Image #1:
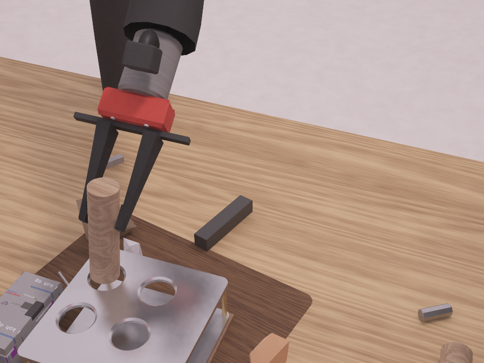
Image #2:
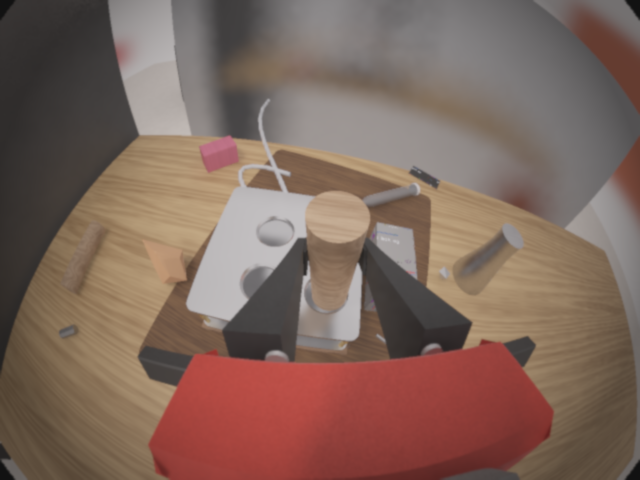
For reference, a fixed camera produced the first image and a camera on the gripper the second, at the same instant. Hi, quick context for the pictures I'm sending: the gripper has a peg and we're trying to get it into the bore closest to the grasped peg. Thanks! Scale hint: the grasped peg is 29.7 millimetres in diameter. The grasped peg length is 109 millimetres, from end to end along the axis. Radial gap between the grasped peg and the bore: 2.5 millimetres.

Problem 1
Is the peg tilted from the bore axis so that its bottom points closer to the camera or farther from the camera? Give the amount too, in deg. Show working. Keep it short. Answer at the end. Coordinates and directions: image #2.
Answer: Bottom at [329, 294]
50 mm back along its center line: [332, 269]
If it were straight, that would be at [340, 265]
The difference has a component of 6.1 px closer to the camera
At about 1.3 px/mm, that's 6.1 / 1.3 = 4.7 mm
Its tail end leans asin(4.7 / 50) = 5° that way, so its bottom points farther from the camera
Final answer: 5° farther
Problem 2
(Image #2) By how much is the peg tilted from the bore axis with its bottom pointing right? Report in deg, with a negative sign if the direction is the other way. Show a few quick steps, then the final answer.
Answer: Bottom at [329, 294]
50 mm back along its center line: [332, 269]
If it were straight, that would be at [340, 265]
The difference has a component of 6.2 px left
At about 1.51 px/mm, that's 6.2 / 1.51 = 4.1 mm
Its tail end leans asin(4.1 / 50) = 5° that way, so its bottom points right
Final answer: +5
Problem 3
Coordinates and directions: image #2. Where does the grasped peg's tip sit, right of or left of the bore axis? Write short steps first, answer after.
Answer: Bottom at [329, 294], bore at [326, 292]
Gap along the axis ≈ 2.0 mm
Pushed straight in, it lands at [329, 294]
Its miss has a component of 3.2 px right
Scale that way ≈ 1.17 px/mm
Offset = 3.2 / 1.17 = 2.7 mm
Final answer: Right
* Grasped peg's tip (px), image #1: [104, 273]
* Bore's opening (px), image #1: [106, 276]
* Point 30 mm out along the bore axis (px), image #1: [102, 255]
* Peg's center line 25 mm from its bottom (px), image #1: [104, 255]
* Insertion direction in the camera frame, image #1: [0.01, 0.79, 0.61]
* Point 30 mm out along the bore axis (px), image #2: [331, 277]
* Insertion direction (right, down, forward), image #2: [-0.11, 0.57, 0.81]
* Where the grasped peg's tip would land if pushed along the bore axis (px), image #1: [105, 275]
